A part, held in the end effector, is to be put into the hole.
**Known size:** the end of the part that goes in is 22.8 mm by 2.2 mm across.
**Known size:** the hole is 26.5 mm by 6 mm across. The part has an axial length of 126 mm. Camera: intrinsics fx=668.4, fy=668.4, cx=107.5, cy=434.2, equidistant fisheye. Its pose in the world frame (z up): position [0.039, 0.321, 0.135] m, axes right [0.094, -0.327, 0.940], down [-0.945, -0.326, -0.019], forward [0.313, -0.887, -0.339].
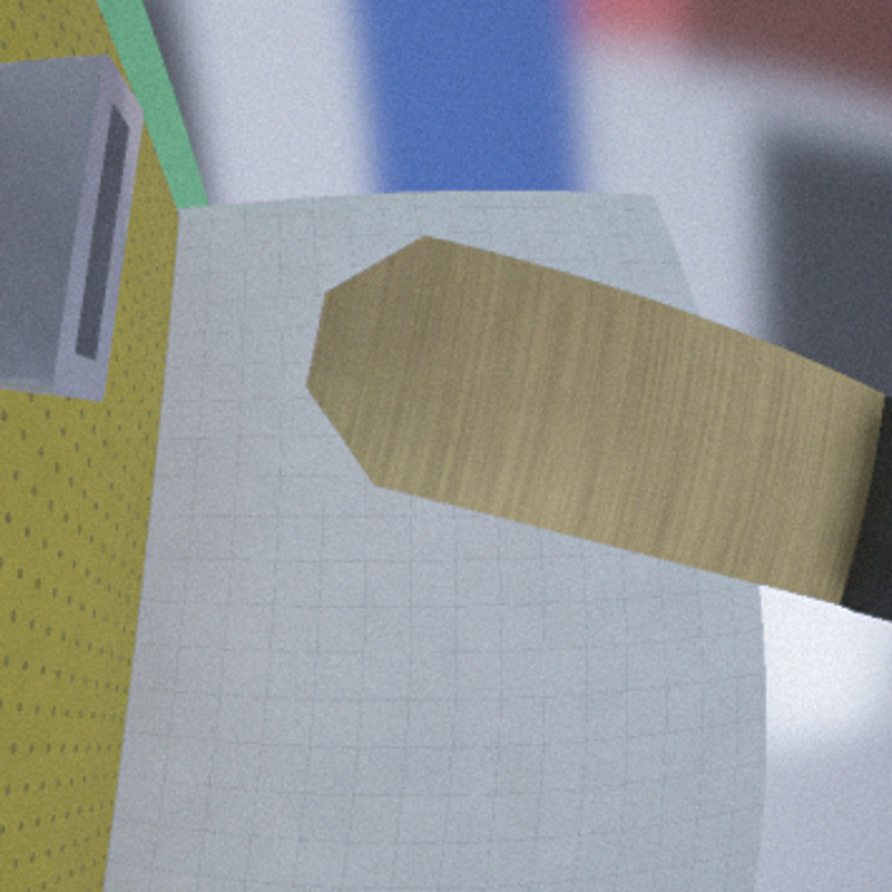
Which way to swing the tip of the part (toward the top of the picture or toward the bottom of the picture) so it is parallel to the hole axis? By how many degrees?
6° down
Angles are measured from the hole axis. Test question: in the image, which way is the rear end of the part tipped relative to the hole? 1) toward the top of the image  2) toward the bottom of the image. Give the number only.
2
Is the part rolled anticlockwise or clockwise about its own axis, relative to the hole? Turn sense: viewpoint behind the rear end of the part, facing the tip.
anticlockwise
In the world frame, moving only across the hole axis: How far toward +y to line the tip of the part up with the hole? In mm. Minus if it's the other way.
1.5
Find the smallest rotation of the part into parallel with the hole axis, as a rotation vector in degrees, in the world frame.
[-2, 5, 0]
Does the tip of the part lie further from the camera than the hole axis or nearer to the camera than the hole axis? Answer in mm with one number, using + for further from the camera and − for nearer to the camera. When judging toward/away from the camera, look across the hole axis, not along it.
-3.5
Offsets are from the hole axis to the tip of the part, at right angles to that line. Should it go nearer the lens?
No
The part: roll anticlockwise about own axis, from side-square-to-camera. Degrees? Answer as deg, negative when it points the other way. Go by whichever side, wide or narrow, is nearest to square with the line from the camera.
-5
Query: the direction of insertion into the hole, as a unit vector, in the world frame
[0.14, 0.07, -0.99]
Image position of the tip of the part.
(315, 339)
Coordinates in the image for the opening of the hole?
(104, 229)
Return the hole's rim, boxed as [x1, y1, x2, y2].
[74, 102, 129, 361]
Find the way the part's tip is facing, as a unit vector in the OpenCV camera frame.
[-0.92, -0.23, 0.31]
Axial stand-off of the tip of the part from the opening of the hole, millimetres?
22.1 mm
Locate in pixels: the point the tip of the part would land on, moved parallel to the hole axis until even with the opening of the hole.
(86, 316)
